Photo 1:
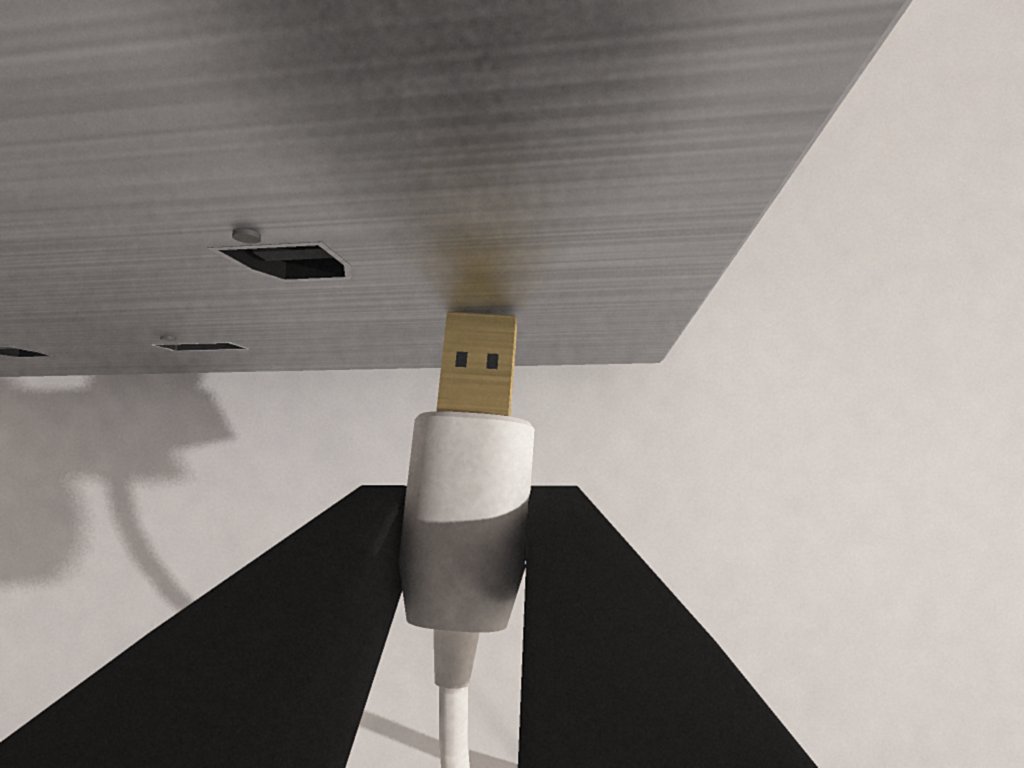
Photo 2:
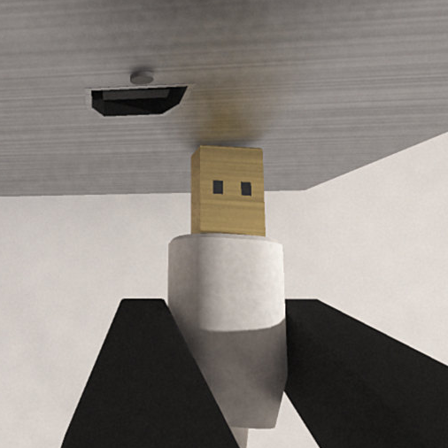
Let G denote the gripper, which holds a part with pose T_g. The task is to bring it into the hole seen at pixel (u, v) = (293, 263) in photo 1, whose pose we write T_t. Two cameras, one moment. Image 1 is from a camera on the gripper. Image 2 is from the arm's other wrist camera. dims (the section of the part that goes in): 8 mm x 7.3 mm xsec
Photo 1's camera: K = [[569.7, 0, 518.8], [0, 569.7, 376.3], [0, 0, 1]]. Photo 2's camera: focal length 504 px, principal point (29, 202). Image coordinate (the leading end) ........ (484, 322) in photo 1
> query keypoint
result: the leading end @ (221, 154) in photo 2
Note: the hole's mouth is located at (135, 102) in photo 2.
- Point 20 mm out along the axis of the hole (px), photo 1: (279, 494)
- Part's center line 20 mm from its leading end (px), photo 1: (469, 490)
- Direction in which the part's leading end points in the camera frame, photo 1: [0.07, -0.97, 0.23]
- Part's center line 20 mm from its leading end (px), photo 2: (224, 303)
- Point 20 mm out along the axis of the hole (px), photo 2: (142, 306)
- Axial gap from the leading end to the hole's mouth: 0.7 mm
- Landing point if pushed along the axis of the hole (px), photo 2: (221, 149)
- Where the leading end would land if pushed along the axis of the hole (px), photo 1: (484, 317)
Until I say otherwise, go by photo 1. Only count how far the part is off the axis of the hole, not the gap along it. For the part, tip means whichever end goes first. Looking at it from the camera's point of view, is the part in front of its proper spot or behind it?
behind
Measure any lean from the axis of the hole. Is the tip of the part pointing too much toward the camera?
No
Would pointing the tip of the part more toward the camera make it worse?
No
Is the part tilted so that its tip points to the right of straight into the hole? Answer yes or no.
yes
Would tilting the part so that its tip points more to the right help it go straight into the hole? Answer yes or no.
no
